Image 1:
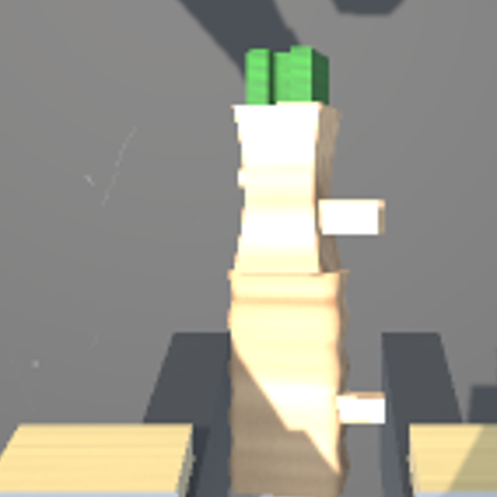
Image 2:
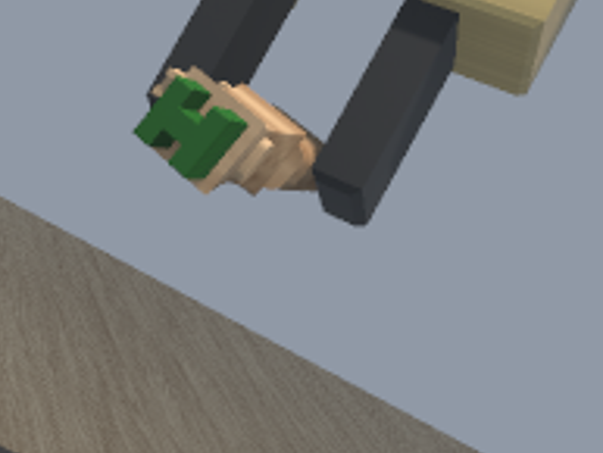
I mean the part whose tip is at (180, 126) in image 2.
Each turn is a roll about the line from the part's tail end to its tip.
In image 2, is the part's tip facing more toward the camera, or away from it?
Toward
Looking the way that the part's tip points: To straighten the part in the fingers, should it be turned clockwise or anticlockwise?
Clockwise
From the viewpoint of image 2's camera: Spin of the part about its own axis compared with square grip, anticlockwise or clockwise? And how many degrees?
Clockwise, 15°
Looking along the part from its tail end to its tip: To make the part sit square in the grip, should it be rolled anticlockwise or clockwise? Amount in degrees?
Clockwise, 15°
